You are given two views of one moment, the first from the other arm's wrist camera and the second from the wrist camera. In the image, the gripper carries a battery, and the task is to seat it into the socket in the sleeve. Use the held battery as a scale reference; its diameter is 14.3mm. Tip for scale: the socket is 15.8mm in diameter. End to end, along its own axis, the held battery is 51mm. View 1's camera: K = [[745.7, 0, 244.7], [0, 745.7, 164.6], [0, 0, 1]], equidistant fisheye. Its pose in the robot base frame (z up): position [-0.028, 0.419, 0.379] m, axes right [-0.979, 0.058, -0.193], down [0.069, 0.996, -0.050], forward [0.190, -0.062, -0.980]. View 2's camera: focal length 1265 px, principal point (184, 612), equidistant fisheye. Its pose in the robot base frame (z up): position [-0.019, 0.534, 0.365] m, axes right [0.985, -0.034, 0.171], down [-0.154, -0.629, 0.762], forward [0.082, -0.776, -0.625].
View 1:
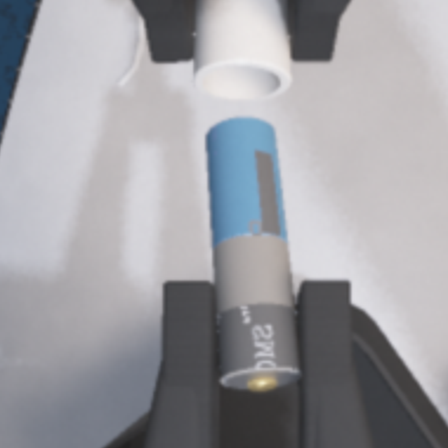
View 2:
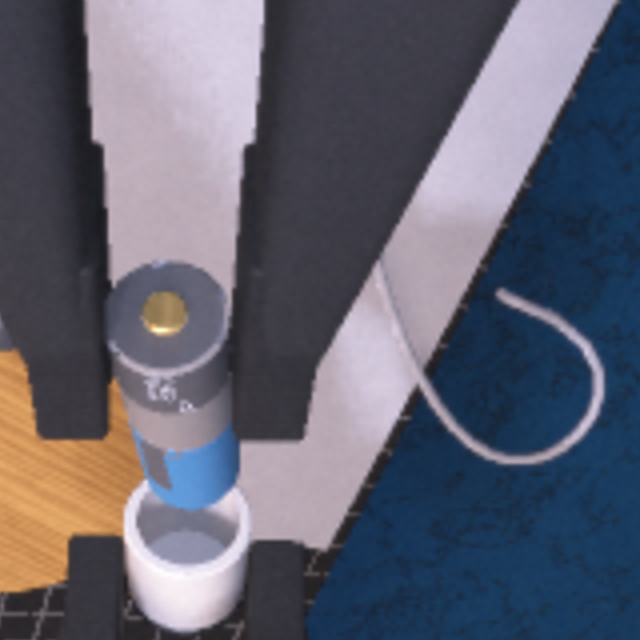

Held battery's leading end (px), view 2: (192, 463)
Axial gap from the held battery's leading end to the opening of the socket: 9.4 mm
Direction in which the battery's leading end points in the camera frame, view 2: [0.07, 0.22, 0.97]

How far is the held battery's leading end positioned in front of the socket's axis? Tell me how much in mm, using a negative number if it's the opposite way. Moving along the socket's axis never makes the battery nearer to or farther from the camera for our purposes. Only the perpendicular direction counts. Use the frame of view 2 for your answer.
-4.2

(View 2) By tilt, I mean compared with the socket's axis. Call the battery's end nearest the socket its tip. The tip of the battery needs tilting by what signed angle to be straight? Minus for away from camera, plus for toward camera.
+12°

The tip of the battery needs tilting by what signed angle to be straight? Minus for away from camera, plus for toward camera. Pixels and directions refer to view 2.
+12°
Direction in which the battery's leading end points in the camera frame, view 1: [-0.08, -0.86, 0.50]

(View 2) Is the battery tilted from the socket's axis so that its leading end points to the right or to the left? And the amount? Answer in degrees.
Right, 4 degrees
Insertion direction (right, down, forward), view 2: [-0.01, 0.41, 0.91]
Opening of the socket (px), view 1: (241, 83)
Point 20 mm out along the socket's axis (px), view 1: (242, 178)
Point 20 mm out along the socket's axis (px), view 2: (190, 451)
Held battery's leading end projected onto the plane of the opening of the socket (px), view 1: (240, 92)
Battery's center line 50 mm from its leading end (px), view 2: (165, 315)
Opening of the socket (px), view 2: (188, 519)
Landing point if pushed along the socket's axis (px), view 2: (191, 495)
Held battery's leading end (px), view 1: (240, 135)
